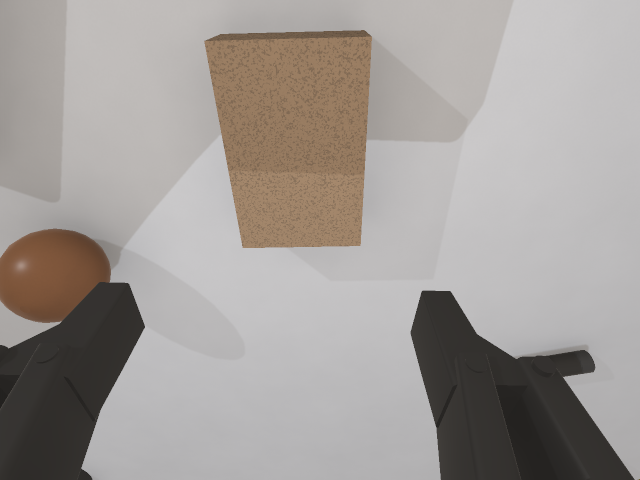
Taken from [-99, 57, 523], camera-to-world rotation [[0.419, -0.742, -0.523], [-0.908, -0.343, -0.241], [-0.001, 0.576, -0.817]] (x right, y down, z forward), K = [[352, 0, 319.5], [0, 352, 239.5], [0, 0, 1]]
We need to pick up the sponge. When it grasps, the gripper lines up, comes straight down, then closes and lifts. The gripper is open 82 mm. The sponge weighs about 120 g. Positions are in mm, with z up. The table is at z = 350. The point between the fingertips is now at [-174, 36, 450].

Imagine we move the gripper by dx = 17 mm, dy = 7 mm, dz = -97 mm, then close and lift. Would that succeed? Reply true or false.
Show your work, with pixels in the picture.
Open fingertips: [212, 134] and [380, 140]
Their height above the table: 4 mm
Way in: clear.
The fingers overlap it by 23 mm from their tips.
Width at the pads: 61 mm
Once gripped, the pads press on it head-on.
Weight: about 120 g
Center of mass: [297, 150], 3 mm horizontally from the middle of where it's gripped
The pads can hold that.
Answer: true

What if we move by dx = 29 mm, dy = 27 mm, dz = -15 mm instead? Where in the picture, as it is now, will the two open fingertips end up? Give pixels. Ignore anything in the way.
[75, 165] and [381, 175]

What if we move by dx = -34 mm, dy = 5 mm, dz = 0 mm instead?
[109, 366] and [349, 371]
